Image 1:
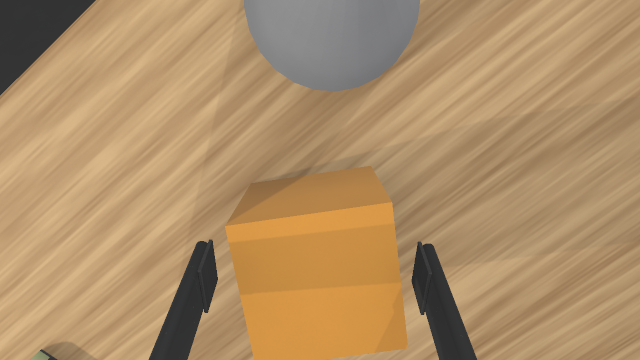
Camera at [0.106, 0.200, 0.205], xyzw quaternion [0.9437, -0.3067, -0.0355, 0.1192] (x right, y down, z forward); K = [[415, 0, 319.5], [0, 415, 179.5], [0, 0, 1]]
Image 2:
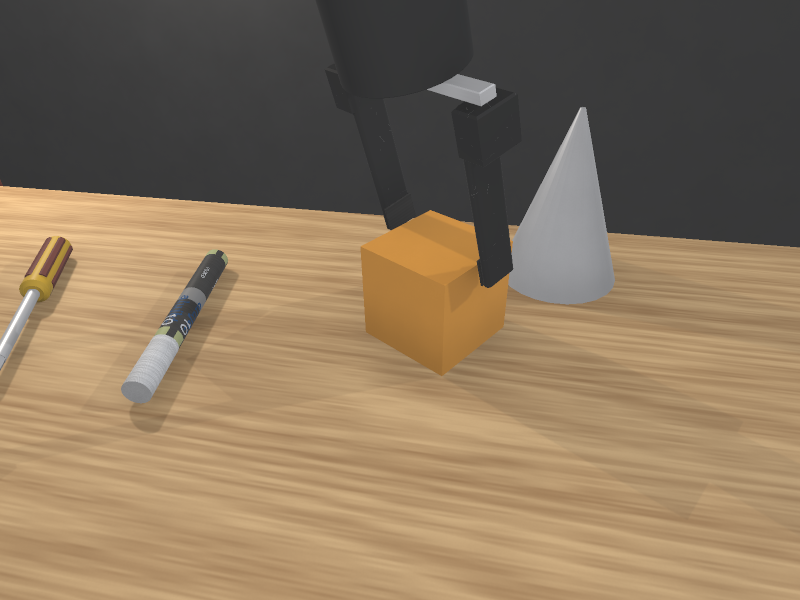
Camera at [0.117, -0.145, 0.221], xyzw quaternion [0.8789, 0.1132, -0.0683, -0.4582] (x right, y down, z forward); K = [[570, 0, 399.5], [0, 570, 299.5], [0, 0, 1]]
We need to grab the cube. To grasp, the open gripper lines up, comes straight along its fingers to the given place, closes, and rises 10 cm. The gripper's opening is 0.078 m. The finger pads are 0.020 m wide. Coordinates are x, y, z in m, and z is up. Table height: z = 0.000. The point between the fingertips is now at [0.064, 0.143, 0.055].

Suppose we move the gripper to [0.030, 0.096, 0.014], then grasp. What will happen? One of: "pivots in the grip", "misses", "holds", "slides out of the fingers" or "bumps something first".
misses
